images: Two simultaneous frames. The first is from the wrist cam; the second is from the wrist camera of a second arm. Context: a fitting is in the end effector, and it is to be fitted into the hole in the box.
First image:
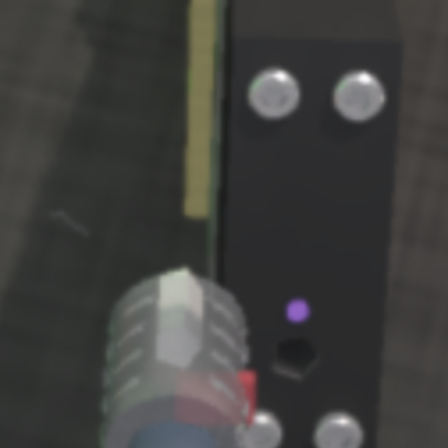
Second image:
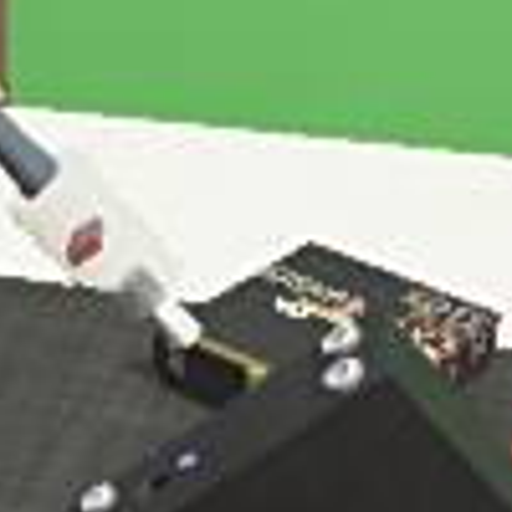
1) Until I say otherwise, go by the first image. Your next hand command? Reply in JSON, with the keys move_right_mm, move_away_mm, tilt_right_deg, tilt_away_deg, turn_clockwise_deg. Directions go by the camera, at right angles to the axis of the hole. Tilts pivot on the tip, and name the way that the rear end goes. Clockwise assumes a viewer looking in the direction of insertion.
{"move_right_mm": 10.9, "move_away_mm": 12.6, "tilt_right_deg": 0, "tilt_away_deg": 0, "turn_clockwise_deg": 0}
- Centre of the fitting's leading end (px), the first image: [179, 288]
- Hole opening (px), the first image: [294, 357]
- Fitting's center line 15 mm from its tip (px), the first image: [176, 371]
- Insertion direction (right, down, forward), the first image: [0.00, -0.31, 0.95]
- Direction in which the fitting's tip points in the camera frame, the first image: [0.00, -0.31, 0.95]
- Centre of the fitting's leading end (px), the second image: [188, 337]
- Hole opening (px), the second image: [153, 484]
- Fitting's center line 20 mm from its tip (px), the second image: [82, 224]
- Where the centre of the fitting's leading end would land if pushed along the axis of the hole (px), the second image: [230, 383]
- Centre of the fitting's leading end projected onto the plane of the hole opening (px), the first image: [179, 246]
